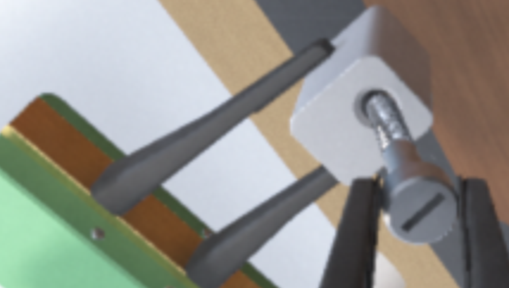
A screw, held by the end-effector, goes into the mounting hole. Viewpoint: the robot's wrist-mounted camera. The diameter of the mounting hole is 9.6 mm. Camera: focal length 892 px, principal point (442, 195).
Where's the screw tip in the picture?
(382, 107)

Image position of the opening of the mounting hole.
(377, 107)

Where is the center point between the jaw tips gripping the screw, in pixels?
(419, 189)

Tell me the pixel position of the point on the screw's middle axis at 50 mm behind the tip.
(417, 197)

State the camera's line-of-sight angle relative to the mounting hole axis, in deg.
22 degrees

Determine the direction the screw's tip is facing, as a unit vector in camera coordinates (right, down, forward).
[-0.20, -0.44, 0.87]

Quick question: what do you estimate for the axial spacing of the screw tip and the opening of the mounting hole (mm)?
18.9 mm

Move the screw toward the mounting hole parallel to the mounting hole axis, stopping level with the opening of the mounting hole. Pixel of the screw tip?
(385, 81)

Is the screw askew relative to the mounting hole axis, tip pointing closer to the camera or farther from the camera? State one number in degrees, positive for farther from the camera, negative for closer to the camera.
2

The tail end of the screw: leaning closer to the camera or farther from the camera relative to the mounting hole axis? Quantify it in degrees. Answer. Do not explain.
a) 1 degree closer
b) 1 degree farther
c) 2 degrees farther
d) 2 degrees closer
d

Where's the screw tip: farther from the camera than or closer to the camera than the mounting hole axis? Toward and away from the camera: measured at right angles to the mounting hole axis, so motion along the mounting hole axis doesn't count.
Closer

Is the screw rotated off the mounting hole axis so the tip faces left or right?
Left

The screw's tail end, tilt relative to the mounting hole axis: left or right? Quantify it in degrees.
Right, 10 degrees
